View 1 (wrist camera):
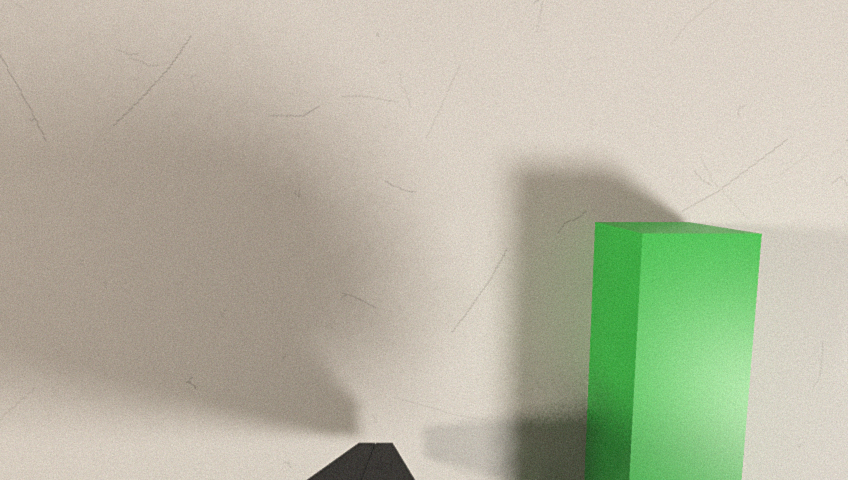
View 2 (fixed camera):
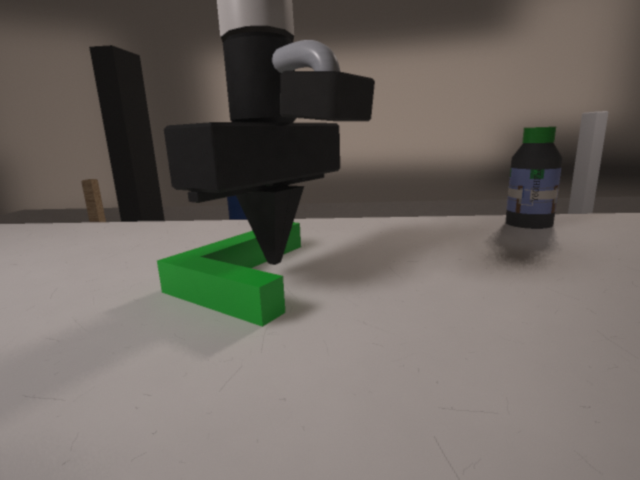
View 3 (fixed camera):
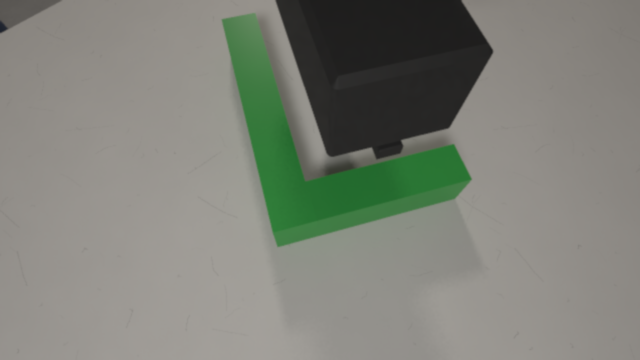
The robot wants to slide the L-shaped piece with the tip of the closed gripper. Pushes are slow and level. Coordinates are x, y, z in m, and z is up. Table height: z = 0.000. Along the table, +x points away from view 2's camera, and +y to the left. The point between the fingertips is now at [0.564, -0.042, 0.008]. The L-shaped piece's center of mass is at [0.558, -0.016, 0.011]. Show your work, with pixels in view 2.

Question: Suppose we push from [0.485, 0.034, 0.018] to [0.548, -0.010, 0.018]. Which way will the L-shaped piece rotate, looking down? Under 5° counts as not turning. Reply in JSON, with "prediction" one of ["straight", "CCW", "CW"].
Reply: Center of mass: [236, 263]
Path: [113, 301] to [223, 260]
Looking along the push, its line passes 0.001 m right of the center of mass.
That leaves almost no lever to turn it.
Answer: {"prediction": "straight"}
